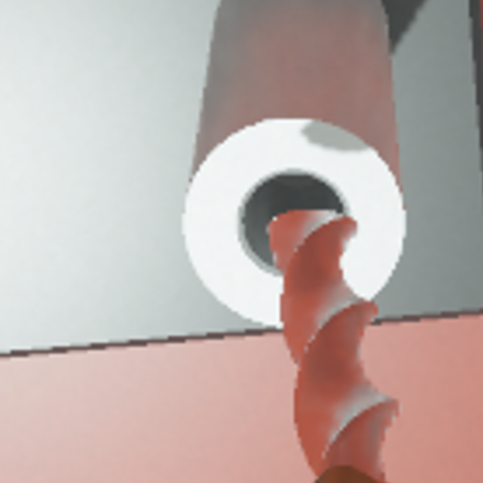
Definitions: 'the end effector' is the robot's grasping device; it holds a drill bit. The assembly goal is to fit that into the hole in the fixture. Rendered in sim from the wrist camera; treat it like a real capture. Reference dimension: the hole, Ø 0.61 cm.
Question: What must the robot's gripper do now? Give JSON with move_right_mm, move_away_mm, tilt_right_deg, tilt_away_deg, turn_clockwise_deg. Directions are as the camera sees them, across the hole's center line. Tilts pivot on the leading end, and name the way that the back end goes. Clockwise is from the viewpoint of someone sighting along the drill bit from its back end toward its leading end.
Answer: {"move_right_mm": -1.1, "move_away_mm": 2.6, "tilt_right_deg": -4, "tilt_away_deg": -2, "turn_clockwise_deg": 0}
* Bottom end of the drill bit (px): (313, 228)
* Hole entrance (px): (294, 224)
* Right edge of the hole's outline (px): (346, 225)
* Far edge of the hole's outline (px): (293, 273)
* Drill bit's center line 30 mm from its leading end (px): (354, 448)
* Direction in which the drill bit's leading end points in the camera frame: [-0.10, -0.39, 0.92]
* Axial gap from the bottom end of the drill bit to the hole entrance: 8.7 mm
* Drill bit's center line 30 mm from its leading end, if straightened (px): (310, 429)
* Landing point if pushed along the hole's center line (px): (314, 182)
